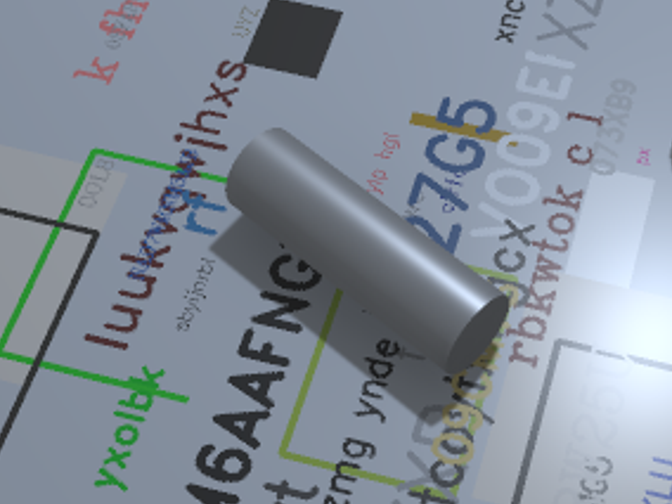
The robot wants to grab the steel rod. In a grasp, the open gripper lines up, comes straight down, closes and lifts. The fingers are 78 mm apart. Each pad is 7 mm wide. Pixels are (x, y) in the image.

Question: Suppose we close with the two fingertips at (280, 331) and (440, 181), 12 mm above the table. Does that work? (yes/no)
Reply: yes
